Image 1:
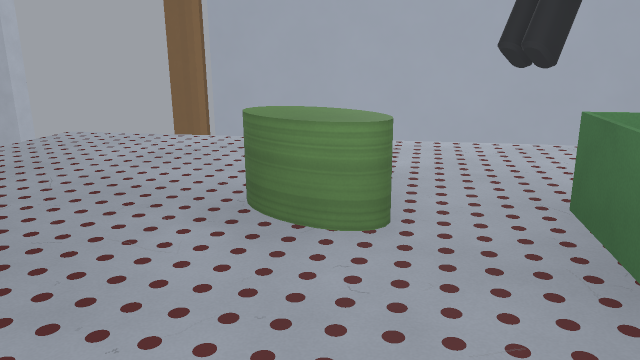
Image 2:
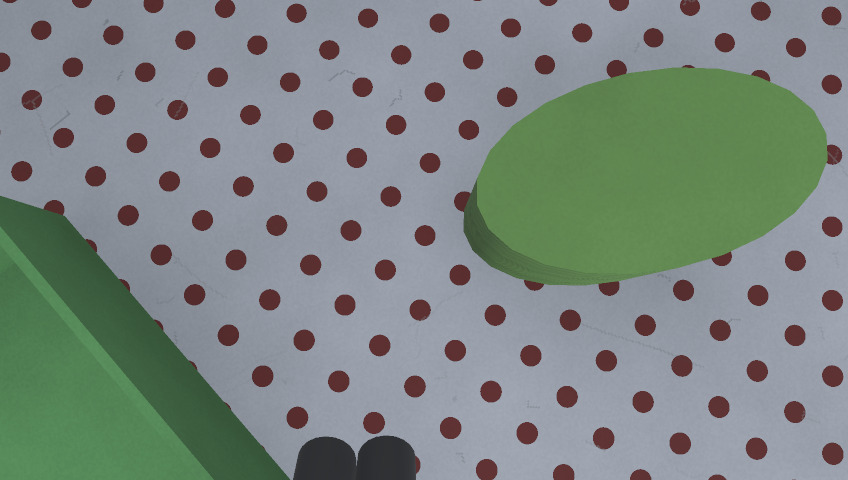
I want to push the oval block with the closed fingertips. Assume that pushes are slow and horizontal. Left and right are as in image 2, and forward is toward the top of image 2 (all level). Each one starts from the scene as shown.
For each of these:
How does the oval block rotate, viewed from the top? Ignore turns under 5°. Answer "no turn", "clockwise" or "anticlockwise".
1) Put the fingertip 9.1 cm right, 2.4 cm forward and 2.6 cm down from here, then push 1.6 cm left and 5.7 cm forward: anticlockwise
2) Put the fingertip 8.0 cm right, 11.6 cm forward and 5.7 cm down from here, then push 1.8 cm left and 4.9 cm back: no turn
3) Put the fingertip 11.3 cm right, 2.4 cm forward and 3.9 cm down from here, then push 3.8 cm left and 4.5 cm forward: anticlockwise
